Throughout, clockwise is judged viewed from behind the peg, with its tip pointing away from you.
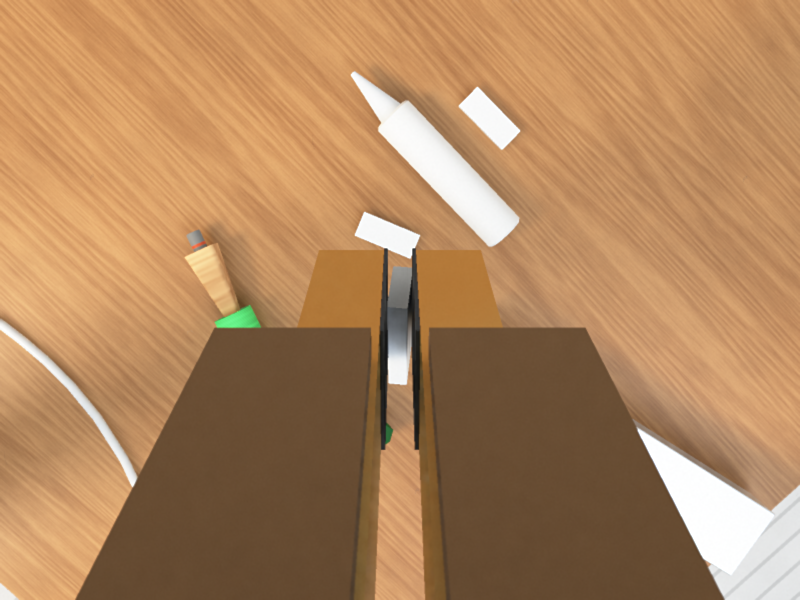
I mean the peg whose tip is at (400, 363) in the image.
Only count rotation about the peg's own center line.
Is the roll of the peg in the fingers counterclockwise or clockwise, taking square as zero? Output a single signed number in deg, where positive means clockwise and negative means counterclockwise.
6
